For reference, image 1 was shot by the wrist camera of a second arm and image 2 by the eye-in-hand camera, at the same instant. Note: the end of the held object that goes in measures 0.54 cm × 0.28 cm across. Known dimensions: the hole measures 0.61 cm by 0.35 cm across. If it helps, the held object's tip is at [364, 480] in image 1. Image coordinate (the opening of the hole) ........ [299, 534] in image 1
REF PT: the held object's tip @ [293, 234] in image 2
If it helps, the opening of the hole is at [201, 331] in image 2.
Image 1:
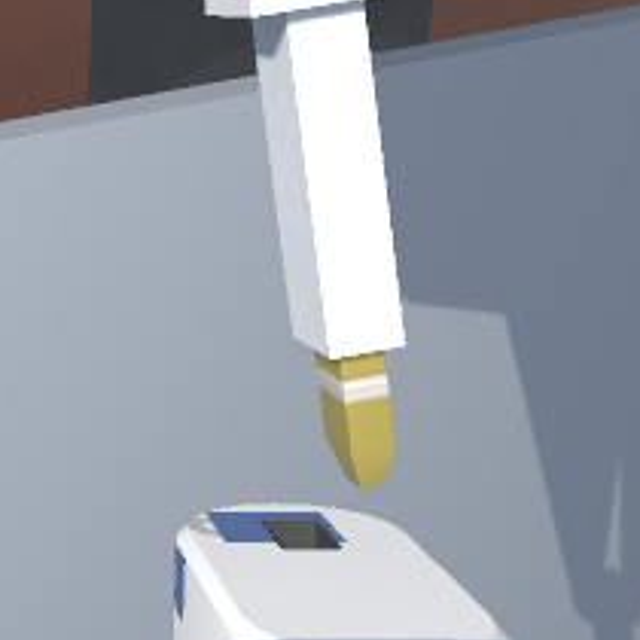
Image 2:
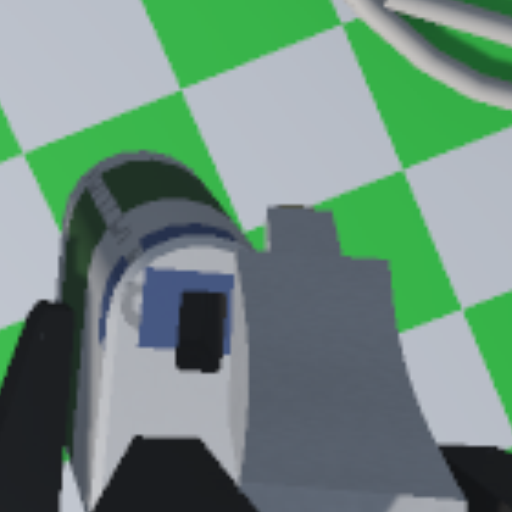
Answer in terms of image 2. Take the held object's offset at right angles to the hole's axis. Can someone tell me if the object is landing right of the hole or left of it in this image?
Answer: It's landing right of it.
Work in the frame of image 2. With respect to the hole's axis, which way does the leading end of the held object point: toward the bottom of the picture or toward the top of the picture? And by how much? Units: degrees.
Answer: down, 1°
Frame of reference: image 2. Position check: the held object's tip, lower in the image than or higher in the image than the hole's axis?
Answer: higher
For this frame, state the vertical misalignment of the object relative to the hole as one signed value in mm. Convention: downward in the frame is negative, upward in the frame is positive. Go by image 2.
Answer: +8 mm
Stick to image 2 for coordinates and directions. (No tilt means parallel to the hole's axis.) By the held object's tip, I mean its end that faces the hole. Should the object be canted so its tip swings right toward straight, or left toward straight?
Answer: Left
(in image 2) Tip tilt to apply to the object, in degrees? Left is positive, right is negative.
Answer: +10°
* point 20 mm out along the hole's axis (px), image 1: [315, 188]
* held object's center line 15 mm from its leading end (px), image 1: [335, 244]
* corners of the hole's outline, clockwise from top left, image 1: [258, 519], [316, 519], [344, 549], [282, 550]
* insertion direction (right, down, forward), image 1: [-0.01, 0.98, 0.17]
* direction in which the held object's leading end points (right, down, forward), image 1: [0.16, 0.97, 0.18]
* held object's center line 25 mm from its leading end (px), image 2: [305, 320]
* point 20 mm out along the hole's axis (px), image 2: [250, 415]
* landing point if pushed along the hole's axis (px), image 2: [290, 231]
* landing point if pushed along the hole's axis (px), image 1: [364, 495]
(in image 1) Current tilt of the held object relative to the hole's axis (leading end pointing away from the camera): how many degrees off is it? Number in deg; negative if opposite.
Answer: +3
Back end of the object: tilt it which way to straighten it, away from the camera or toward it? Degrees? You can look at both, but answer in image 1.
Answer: Away from the camera, 3°
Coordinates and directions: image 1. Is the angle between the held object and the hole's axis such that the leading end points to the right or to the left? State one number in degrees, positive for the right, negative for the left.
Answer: +10
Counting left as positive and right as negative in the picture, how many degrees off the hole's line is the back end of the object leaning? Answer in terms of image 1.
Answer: 10°
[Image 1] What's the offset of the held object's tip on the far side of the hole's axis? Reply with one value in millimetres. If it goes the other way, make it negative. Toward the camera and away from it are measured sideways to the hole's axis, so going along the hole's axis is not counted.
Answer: +9
